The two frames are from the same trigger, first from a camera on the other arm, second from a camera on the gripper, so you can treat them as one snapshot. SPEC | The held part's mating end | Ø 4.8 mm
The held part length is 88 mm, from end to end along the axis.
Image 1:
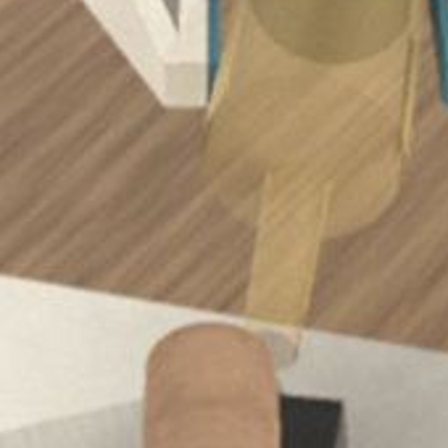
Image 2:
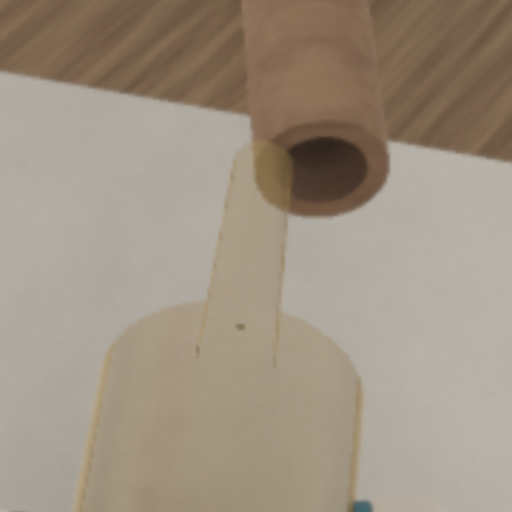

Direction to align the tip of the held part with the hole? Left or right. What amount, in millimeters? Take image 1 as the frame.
Left, 4.0 mm

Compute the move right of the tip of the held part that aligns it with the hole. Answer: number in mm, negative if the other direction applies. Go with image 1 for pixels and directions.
-4.0

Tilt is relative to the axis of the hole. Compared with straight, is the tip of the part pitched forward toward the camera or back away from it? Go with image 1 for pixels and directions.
The tip is pitched back away from the camera.

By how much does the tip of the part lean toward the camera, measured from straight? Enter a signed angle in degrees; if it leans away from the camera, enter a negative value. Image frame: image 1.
-2.9°

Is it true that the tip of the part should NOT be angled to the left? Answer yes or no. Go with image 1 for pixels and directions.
yes

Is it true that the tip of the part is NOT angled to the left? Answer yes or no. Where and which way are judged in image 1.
no

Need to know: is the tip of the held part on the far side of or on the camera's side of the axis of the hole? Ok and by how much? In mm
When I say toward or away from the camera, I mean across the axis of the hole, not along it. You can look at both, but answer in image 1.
Camera's side, 1.3 mm

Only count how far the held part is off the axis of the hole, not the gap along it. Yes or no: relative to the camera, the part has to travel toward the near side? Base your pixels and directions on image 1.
No
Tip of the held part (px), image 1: x=269, y=350
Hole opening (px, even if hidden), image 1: x=210, y=371
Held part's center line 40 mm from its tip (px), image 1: x=329, y=8
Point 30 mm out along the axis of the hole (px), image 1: x=210, y=116
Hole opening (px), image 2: x=322, y=170
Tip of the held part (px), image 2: x=262, y=163
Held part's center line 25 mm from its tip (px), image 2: x=222, y=454
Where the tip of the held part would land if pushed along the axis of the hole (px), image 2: x=262, y=157
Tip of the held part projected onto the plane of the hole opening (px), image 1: x=269, y=356

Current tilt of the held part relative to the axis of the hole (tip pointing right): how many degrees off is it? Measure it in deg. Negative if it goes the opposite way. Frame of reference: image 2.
8.0

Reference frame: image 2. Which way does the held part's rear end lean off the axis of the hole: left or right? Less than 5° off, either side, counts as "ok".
Left

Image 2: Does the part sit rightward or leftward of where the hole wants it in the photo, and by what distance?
Leftward, 3.8 mm
